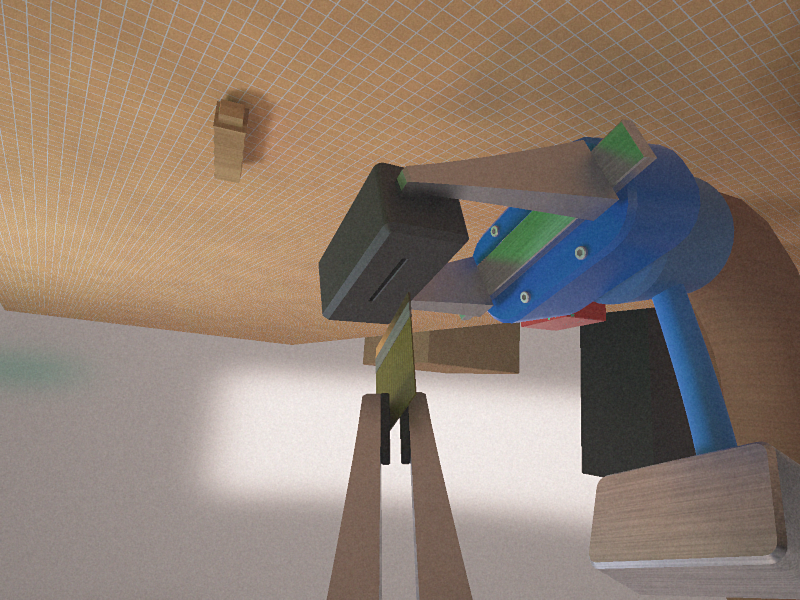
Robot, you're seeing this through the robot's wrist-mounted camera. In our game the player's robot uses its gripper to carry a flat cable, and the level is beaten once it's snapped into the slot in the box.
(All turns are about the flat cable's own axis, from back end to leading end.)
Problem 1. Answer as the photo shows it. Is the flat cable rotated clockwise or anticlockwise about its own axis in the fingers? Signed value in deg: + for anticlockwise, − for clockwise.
-23
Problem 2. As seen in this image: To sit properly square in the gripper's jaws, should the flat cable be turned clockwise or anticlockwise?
anticlockwise
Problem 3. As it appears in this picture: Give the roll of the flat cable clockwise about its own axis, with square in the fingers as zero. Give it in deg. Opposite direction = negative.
23
